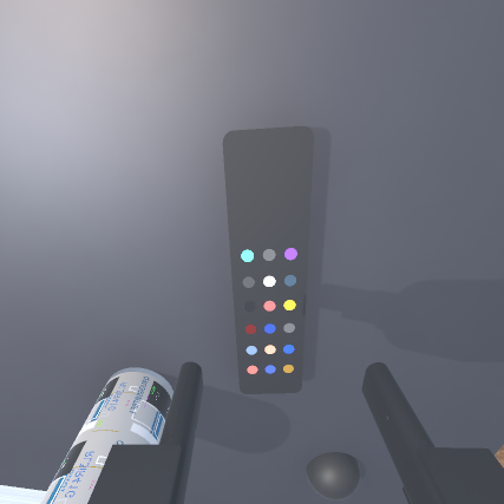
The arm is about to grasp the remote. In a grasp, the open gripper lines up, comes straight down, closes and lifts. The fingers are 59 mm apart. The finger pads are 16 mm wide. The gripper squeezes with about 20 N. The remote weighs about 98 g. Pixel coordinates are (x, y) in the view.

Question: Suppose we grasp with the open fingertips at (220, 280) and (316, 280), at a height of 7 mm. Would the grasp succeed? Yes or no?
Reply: Yes
